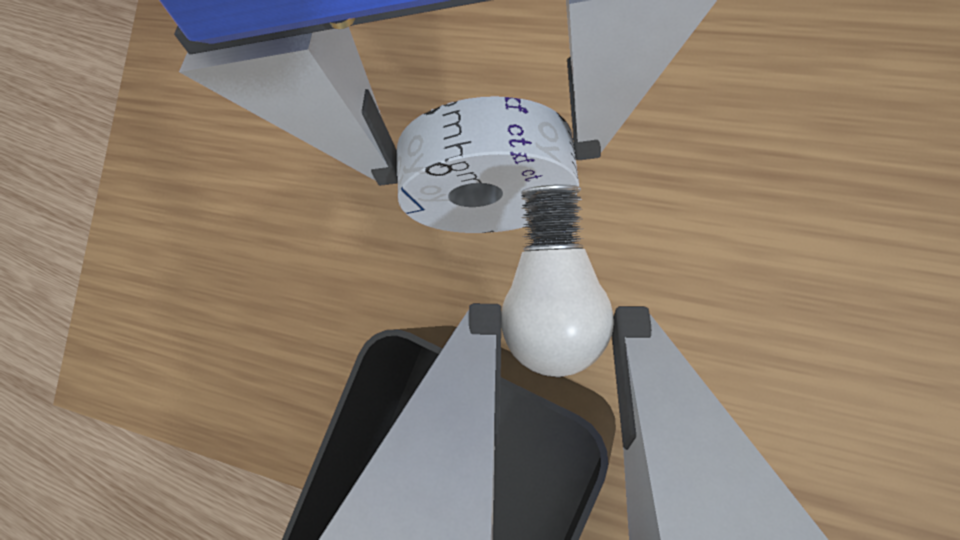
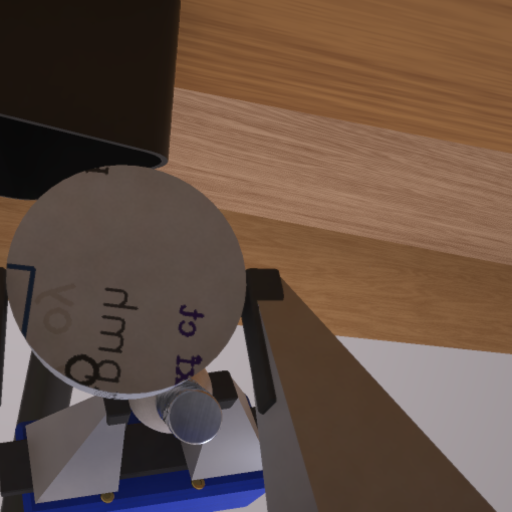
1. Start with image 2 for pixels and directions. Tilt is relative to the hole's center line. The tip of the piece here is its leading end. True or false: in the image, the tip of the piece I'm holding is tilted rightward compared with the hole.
True
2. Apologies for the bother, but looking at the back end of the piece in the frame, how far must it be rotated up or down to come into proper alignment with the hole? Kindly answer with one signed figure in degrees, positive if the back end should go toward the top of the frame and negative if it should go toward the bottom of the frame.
-18°
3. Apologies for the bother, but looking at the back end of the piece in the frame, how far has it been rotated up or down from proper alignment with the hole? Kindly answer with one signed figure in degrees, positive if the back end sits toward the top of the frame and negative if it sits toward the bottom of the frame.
+18°
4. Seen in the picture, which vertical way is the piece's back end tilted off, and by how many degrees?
Up, 18°
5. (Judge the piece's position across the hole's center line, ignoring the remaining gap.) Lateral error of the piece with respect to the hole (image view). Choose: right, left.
Right
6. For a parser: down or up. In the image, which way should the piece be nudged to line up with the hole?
up
